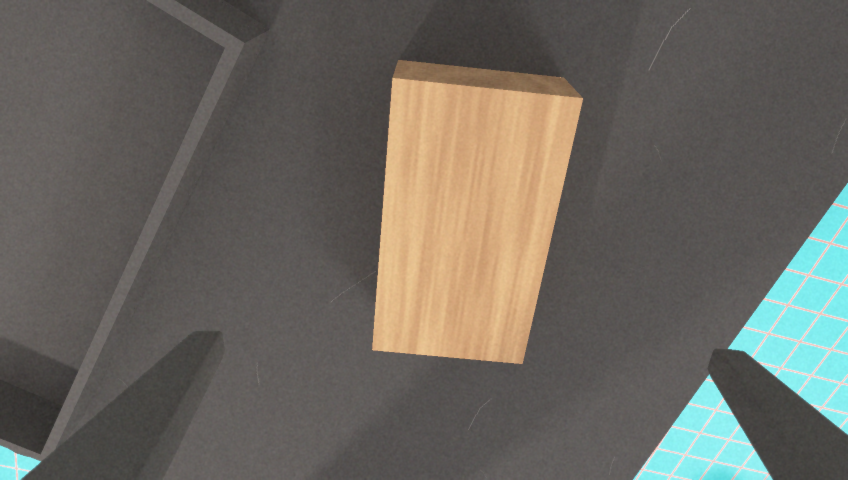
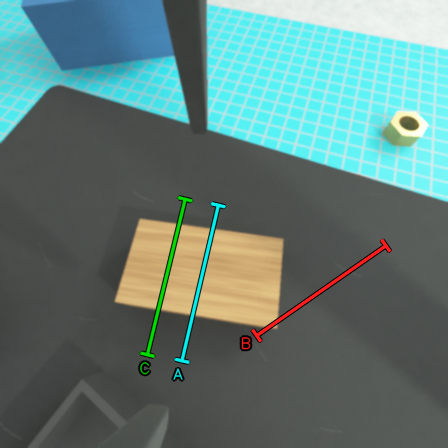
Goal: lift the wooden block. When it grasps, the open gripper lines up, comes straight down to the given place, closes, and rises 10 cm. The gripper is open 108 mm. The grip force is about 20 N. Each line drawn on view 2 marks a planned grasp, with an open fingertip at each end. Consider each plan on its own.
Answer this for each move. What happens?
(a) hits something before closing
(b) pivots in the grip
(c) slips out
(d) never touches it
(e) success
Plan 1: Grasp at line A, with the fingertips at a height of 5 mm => e
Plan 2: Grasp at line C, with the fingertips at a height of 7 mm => e
